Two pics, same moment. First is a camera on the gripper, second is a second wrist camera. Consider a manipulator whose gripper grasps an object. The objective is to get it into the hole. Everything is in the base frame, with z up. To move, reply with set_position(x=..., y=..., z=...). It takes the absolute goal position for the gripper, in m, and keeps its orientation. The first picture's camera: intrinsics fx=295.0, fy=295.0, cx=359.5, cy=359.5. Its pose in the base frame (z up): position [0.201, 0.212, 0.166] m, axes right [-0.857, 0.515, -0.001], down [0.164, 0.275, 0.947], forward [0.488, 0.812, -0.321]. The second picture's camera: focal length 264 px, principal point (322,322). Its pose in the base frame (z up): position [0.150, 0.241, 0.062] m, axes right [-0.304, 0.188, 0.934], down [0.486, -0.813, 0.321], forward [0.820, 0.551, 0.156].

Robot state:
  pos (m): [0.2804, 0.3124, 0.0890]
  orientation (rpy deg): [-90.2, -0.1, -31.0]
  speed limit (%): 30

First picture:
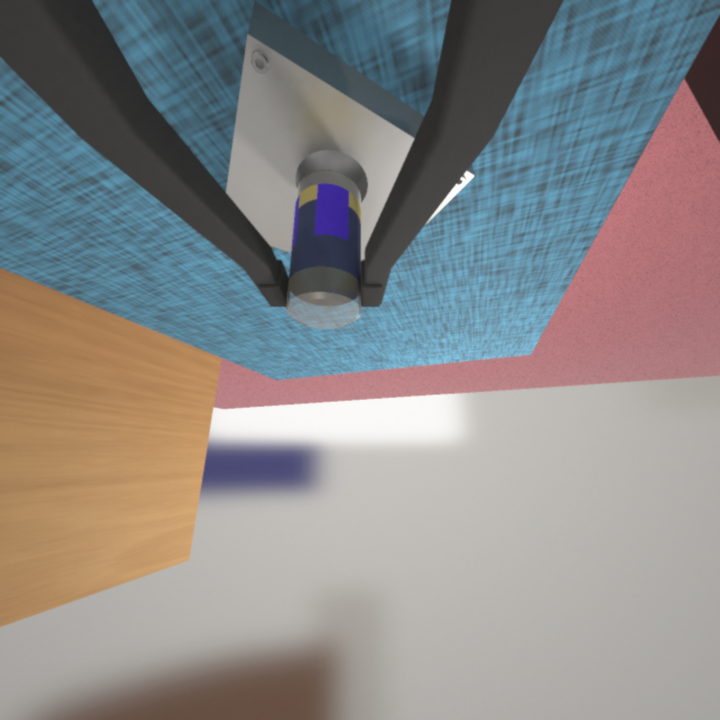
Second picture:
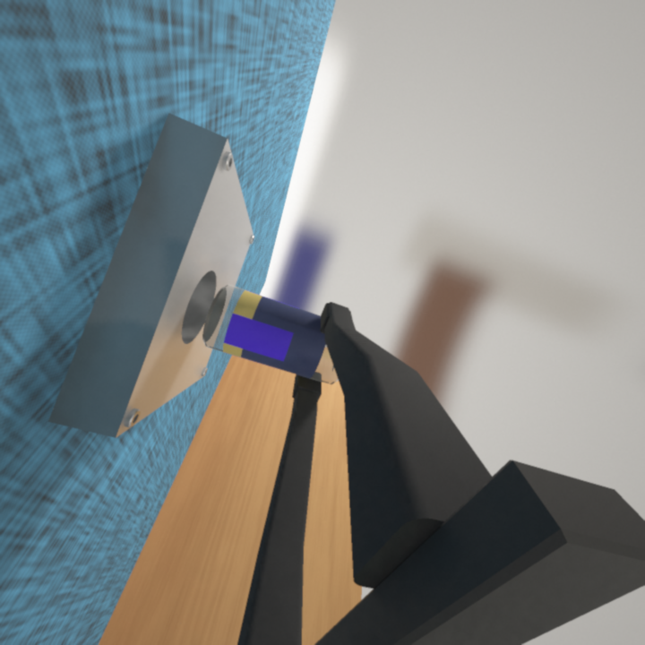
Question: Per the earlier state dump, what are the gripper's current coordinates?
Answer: [0.2804, 0.3124, 0.0890]
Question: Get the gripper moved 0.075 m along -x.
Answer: set_position(x=0.2054, y=0.3124, z=0.0890)
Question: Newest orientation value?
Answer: [-90.2, -0.1, -31.0]
